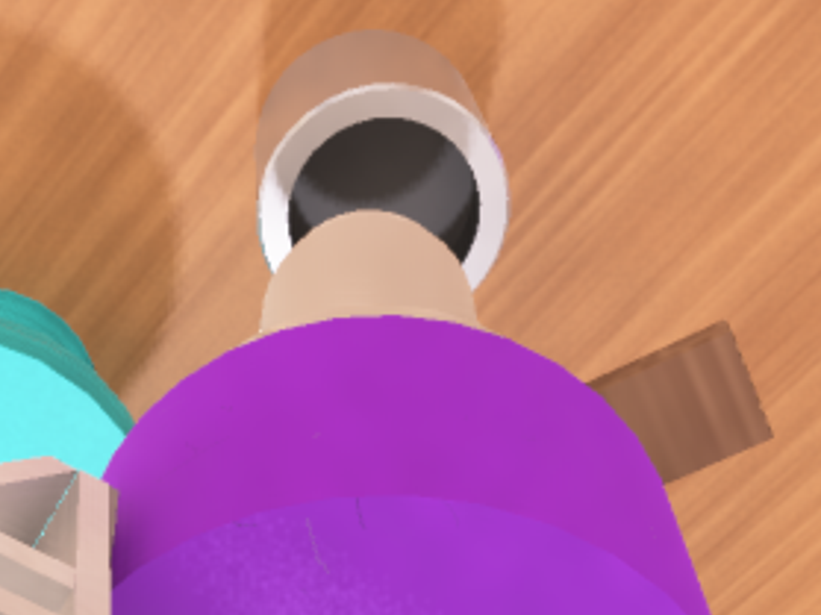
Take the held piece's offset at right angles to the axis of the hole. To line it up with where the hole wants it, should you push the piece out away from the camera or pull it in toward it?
Pull in

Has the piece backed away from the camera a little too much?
Yes

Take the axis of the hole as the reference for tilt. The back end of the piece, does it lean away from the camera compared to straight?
No

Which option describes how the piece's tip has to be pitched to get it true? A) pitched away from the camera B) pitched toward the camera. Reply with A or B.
B

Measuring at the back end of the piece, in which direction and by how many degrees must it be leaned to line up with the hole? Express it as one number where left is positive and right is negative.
-3°

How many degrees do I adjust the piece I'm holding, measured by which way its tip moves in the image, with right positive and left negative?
-3°

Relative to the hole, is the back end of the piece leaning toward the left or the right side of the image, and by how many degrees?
Toward the left side, 3 degrees

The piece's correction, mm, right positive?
3 mm
